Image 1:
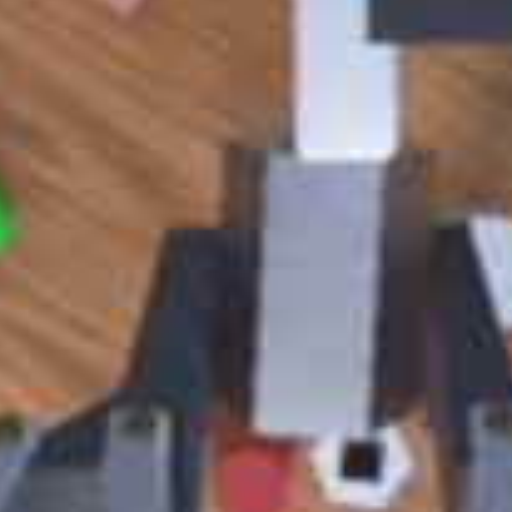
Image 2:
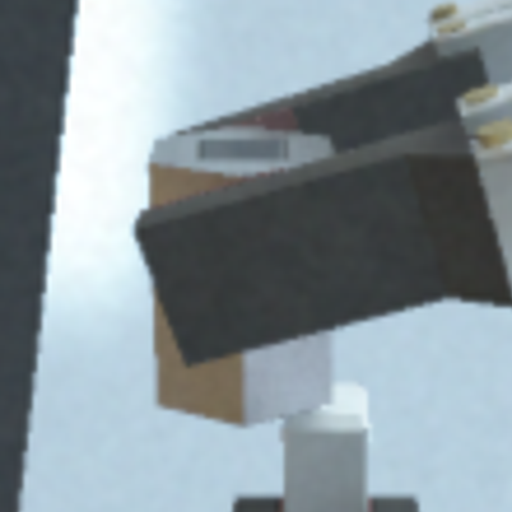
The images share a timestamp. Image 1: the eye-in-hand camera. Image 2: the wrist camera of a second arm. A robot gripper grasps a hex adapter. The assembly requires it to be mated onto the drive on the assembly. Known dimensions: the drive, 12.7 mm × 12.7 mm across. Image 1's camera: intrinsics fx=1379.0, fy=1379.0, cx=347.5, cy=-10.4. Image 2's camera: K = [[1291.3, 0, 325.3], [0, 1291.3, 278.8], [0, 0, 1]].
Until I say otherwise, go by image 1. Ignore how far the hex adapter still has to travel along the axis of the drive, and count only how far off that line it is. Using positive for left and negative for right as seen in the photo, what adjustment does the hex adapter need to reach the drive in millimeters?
-2 mm
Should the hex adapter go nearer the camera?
Yes
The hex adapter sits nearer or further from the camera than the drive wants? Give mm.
Further, 12 mm.
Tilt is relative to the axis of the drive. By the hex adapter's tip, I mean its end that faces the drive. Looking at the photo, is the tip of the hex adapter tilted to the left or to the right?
To the right.
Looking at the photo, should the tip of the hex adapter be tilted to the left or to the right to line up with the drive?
To the left.
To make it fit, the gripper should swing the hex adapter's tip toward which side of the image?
Left
